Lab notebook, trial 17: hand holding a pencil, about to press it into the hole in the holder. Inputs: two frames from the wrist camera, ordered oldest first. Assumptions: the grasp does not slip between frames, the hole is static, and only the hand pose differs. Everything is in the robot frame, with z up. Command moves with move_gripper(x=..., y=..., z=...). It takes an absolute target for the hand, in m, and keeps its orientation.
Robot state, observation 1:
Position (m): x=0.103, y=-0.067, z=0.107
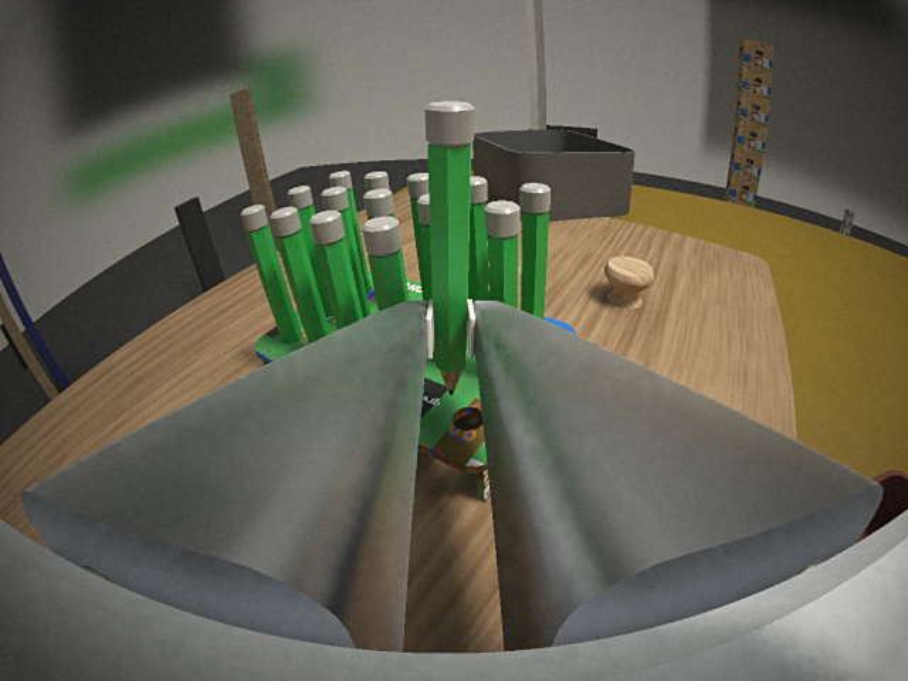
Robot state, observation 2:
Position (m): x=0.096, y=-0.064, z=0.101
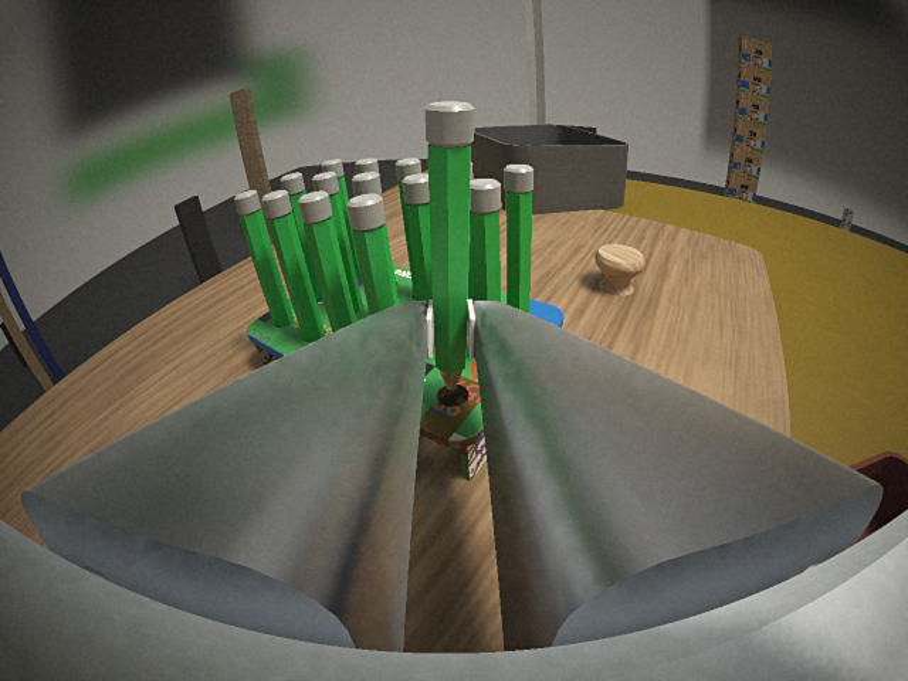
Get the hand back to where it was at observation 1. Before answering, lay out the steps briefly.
Now at x=0.096, y=-0.064, z=0.101
Move by x=0.007, y=-0.003, z=0.006
x: 0.096 + 0.007 = 0.103
y: -0.064 - 0.003 = -0.067
z: 0.101 + 0.006 = 0.107
So: move_gripper(x=0.103, y=-0.067, z=0.107)
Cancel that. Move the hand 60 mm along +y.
move_gripper(x=0.096, y=-0.004, z=0.101)
